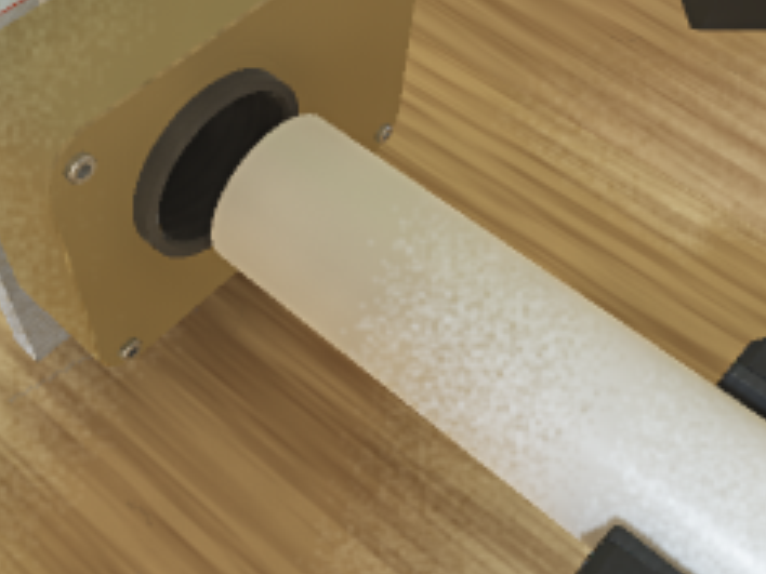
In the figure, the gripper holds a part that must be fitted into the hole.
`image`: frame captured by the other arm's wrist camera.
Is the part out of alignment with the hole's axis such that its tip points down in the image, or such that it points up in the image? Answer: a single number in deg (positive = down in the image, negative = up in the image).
0.5
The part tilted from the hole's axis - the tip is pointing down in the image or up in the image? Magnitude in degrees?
Down, 0.5°
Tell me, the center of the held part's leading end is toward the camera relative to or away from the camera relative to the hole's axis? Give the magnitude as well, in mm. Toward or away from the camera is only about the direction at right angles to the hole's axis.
Away, 1 mm
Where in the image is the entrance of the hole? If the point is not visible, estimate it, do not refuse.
(227, 171)
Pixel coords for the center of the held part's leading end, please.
(272, 188)
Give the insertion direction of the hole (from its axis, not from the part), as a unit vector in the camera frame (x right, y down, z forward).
[-0.74, -0.56, 0.38]
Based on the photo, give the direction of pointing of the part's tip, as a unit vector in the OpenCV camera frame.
[-0.74, -0.55, 0.38]
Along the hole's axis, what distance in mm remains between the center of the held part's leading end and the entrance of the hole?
7 mm
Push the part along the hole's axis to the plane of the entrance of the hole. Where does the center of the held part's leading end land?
(238, 162)
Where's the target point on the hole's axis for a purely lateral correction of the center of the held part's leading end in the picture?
(261, 197)
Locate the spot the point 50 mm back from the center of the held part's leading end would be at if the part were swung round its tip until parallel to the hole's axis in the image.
(549, 396)
